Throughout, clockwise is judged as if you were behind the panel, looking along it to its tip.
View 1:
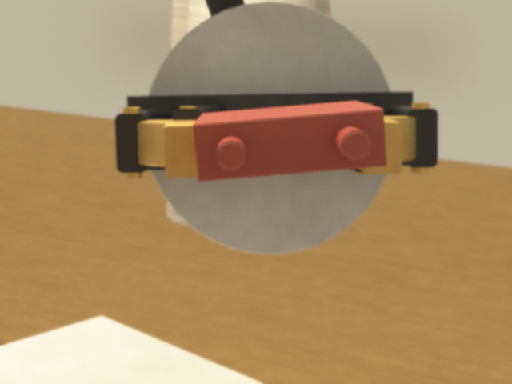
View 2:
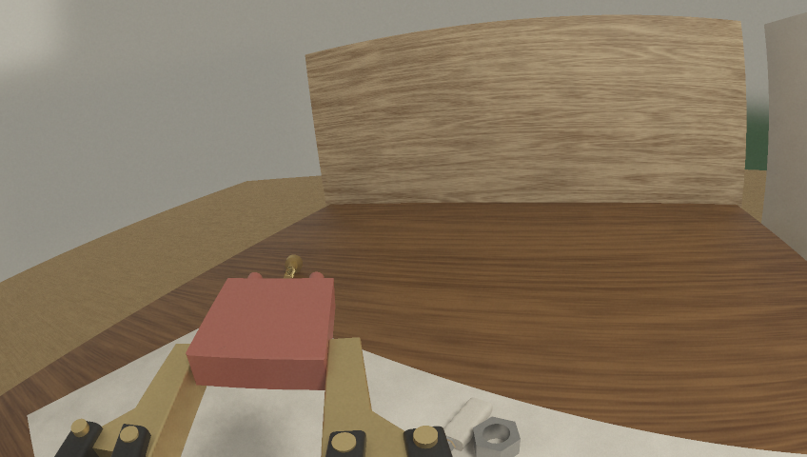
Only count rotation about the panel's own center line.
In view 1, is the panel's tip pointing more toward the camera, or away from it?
Toward
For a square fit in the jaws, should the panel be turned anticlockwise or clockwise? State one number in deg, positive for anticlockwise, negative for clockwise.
+4
